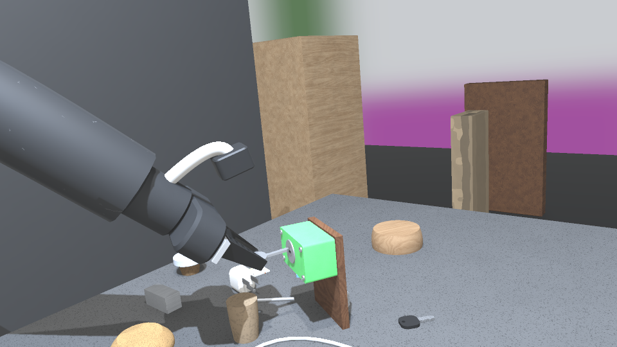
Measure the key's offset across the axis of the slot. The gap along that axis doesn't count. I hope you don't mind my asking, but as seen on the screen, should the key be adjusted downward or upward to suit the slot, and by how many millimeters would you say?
Downward, 3 mm
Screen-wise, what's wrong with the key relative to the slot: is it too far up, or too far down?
It's too far up on the screen.
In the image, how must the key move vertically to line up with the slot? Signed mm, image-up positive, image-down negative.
-3 mm
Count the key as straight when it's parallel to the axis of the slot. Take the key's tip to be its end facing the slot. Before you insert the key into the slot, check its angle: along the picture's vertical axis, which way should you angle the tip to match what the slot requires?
Down
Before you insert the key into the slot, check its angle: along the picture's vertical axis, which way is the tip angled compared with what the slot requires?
Up
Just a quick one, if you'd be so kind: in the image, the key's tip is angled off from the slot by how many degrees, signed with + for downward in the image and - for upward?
-3°
